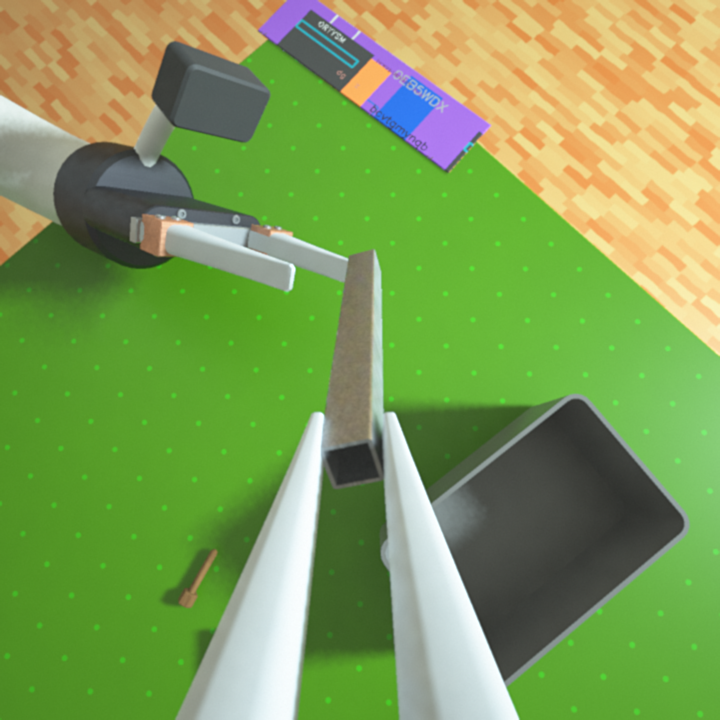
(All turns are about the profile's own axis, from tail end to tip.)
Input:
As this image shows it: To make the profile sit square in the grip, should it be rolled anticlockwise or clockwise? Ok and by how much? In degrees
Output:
Clockwise, 15°

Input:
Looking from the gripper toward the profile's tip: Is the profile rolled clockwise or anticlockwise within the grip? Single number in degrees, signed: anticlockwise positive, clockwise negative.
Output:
15

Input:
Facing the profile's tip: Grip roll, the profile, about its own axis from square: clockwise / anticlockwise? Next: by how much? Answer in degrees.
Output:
Clockwise, 15°
